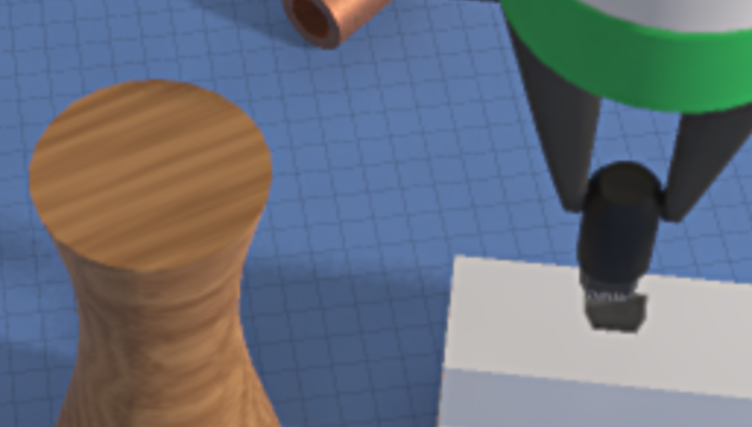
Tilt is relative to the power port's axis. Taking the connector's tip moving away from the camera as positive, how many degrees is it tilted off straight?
11°
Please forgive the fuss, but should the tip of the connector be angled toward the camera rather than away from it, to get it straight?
Yes
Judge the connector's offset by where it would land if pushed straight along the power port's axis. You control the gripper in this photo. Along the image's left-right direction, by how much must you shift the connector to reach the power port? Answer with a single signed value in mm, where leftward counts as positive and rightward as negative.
-2.6 mm
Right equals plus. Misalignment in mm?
-2.6 mm
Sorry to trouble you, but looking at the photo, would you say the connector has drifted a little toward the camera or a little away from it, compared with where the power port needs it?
toward
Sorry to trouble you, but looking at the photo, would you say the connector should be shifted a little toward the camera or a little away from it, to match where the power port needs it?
away
